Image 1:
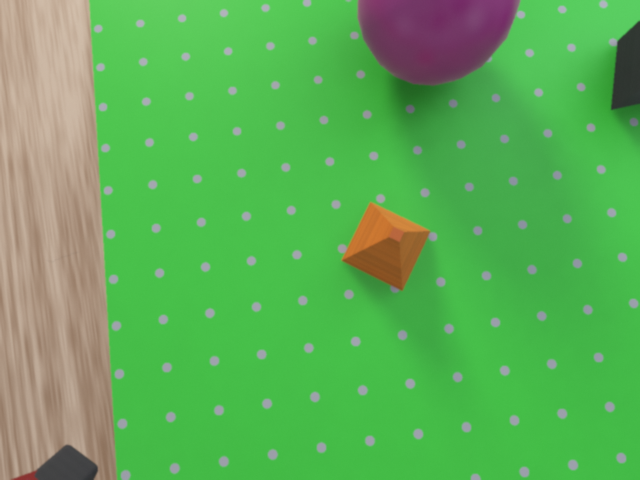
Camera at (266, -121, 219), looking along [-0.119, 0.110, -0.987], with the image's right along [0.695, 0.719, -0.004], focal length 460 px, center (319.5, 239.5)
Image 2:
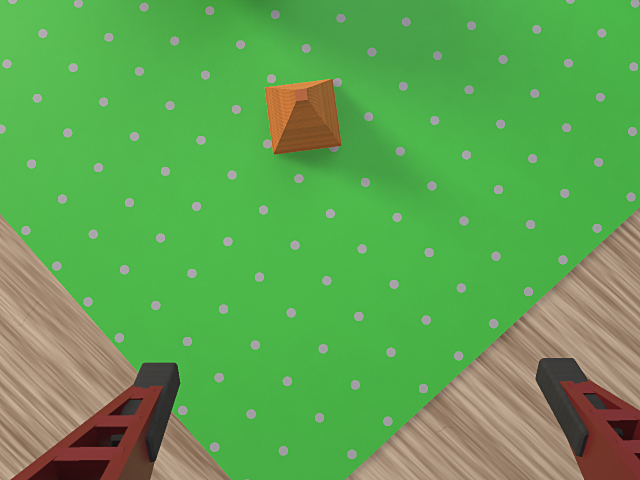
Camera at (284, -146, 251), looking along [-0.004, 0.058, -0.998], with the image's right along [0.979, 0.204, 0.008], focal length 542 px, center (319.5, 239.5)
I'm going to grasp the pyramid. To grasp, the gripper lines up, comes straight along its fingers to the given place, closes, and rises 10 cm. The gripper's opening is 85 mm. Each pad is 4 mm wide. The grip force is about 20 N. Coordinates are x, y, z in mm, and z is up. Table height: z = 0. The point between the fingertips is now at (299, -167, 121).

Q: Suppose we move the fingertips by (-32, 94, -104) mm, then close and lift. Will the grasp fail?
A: No.

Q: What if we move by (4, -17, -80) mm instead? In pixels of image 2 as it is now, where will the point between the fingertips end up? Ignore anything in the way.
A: (344, 378)

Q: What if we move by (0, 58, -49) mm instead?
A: (381, 172)

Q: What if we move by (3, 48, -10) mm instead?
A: (401, 184)
